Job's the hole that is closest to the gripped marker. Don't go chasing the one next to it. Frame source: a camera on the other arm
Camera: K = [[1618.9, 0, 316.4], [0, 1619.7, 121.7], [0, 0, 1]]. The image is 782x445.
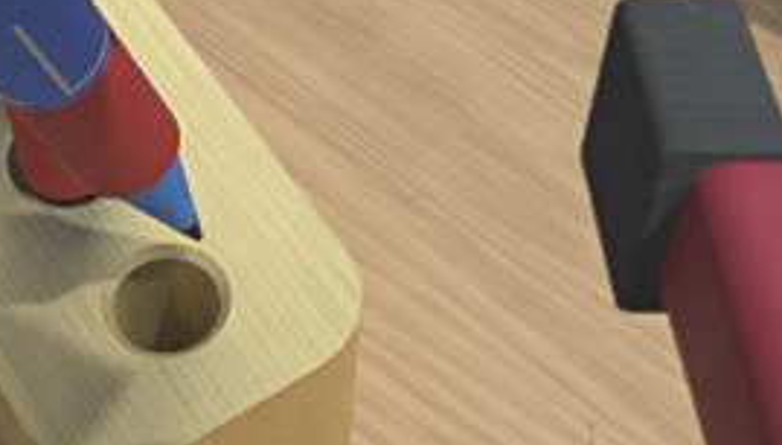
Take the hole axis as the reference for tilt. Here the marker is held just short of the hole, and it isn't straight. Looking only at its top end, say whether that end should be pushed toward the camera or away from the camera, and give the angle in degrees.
Away from the camera, 6°
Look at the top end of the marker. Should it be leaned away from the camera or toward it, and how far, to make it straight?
Away from the camera, 6 degrees
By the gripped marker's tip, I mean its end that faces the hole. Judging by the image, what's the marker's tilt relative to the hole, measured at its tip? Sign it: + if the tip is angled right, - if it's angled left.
15°
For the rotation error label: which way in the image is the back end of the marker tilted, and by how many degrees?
Left, 15°
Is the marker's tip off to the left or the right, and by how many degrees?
The right, 15°
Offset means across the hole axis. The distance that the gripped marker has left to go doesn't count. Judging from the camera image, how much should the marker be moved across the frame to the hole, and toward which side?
5.1 mm toward the left
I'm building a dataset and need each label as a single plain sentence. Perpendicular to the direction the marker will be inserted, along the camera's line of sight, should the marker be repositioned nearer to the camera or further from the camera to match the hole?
It should be repositioned nearer to the camera.
